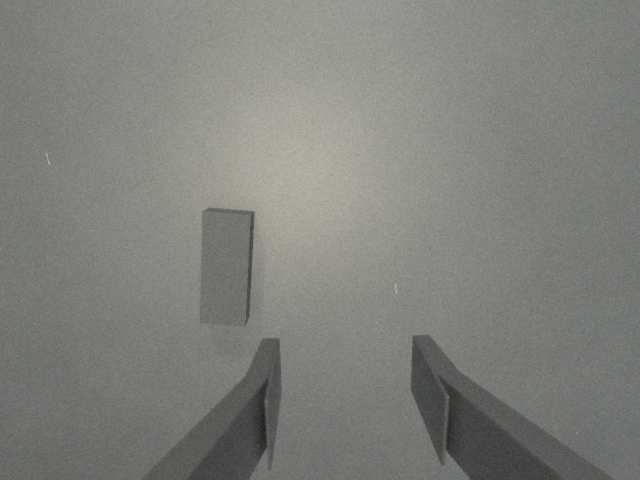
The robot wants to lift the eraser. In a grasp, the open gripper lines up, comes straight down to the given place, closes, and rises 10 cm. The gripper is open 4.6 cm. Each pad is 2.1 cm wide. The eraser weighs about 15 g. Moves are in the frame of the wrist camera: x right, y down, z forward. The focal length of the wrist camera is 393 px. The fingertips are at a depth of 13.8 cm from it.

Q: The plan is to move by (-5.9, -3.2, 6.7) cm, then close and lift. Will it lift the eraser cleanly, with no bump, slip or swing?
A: Yes.

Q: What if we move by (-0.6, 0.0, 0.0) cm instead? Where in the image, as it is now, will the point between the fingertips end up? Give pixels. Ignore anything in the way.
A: (329, 364)

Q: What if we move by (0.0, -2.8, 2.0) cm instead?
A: (342, 279)

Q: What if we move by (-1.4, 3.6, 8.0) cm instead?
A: (312, 383)
